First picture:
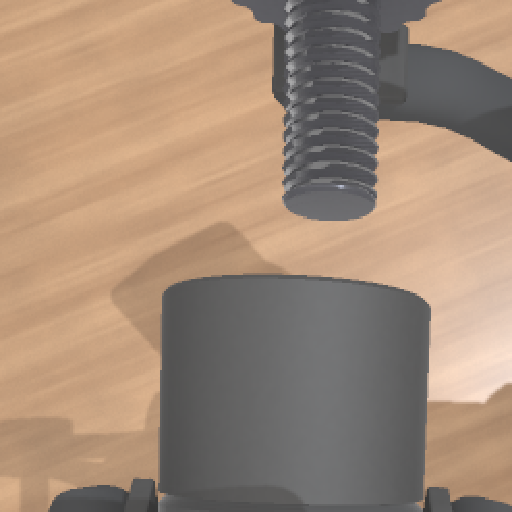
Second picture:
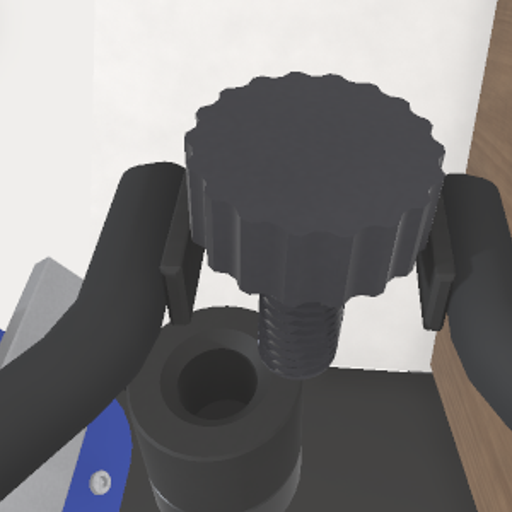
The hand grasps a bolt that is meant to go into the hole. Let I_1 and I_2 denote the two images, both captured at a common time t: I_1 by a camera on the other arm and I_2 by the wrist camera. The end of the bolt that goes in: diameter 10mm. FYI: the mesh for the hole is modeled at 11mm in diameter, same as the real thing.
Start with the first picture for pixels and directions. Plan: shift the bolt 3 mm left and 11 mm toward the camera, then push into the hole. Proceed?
No. Tilt the bolt's back end 3 degrees toward the camera, pivoting on its tip. Then make that move, and guide it straight in.
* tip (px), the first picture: (329, 206)
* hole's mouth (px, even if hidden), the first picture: (298, 301)
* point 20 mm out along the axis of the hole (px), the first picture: (304, 69)
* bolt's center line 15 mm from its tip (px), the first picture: (332, 58)
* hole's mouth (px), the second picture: (216, 374)
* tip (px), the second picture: (297, 346)
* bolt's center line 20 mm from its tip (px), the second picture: (308, 234)
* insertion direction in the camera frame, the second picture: [-0.07, 0.75, 0.66]
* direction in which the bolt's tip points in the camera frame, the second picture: [-0.12, 0.75, 0.65]
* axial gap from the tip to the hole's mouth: 12 mm
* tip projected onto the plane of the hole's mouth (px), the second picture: (296, 395)
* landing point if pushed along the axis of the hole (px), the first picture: (326, 321)
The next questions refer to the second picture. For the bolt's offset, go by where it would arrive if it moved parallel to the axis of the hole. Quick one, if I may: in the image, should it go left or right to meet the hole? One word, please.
left
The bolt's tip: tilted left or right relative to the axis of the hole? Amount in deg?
left, 3 degrees
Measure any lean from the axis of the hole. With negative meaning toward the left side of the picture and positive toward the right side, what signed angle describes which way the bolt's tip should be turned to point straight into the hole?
+3°
